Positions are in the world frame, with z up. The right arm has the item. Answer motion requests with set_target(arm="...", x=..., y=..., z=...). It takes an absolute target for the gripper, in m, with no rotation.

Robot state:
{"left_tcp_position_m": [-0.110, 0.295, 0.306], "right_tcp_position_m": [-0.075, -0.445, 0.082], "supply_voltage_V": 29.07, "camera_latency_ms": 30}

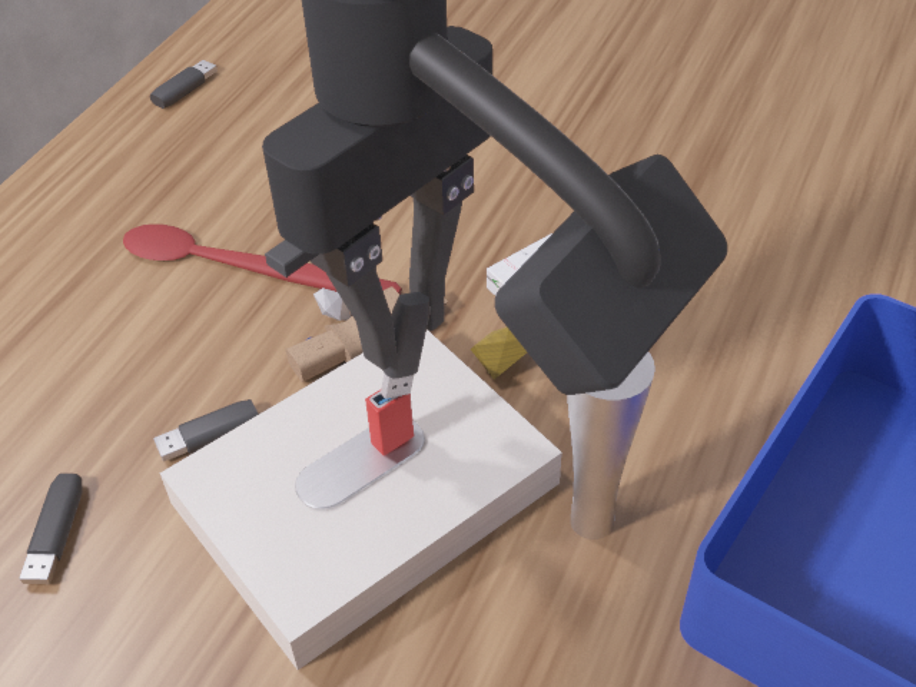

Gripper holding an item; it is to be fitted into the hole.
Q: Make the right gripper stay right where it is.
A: set_target(arm="right", x=-0.075, y=-0.445, z=0.082)

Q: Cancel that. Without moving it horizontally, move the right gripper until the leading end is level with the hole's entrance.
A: set_target(arm="right", x=-0.075, y=-0.445, z=0.080)
